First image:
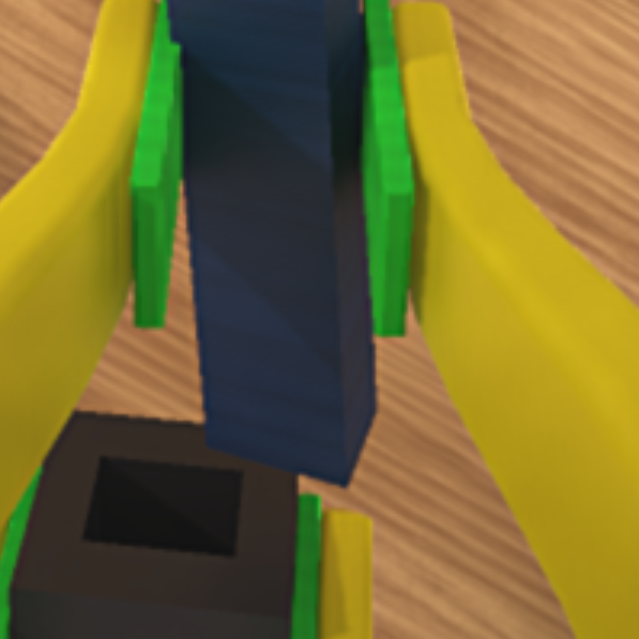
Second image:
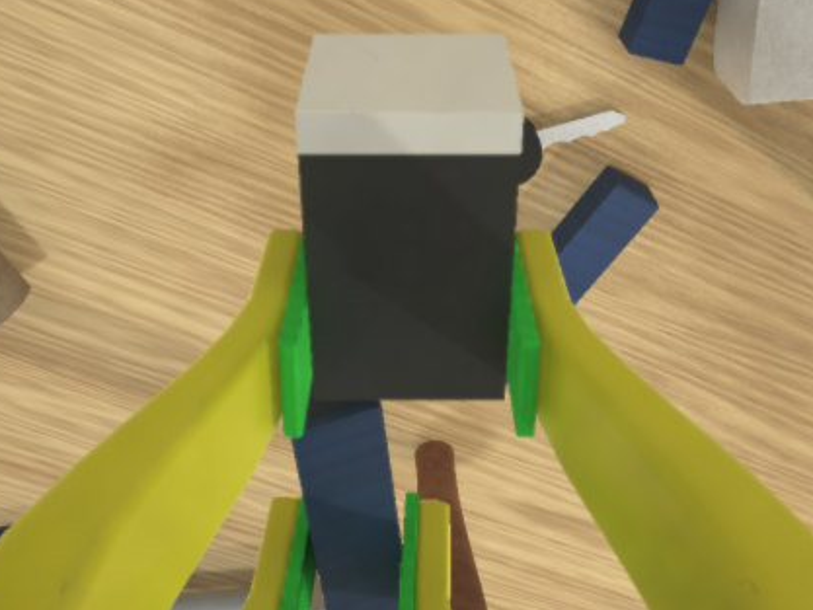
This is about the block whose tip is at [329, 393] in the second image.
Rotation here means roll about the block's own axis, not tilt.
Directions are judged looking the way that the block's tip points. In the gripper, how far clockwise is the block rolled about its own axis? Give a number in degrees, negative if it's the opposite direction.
20

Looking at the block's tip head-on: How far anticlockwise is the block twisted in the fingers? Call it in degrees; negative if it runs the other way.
20

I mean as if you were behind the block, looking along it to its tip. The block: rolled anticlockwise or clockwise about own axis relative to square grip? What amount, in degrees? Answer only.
Clockwise, 20°
